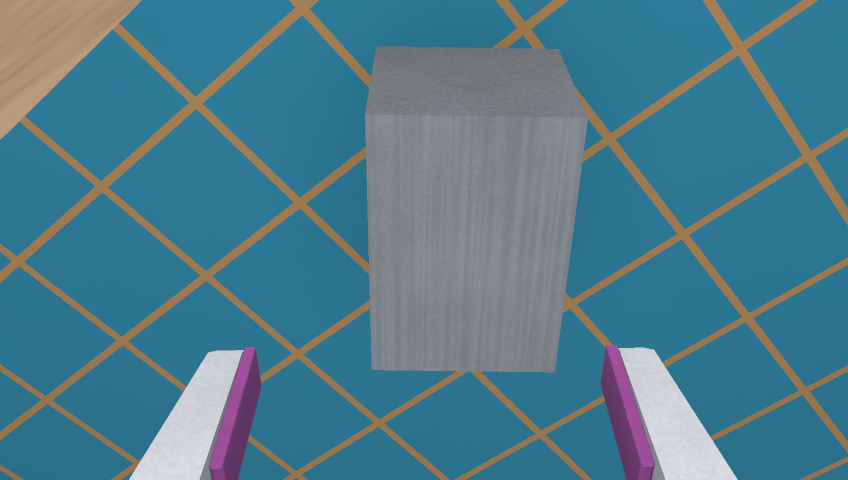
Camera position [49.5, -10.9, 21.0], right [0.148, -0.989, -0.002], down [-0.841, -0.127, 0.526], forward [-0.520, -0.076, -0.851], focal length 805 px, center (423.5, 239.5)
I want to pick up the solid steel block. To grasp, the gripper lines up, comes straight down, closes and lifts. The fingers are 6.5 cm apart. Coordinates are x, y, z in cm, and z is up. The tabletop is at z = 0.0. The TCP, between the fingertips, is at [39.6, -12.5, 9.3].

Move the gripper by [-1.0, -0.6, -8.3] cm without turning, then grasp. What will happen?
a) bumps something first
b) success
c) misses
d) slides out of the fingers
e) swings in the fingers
b

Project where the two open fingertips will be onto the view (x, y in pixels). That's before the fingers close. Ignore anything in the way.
[331, 201] and [560, 200]

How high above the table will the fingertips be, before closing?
1.0 cm

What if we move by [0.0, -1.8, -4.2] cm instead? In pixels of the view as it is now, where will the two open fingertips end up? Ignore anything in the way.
[369, 258] and [645, 256]

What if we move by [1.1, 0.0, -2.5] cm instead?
[284, 246] and [595, 244]
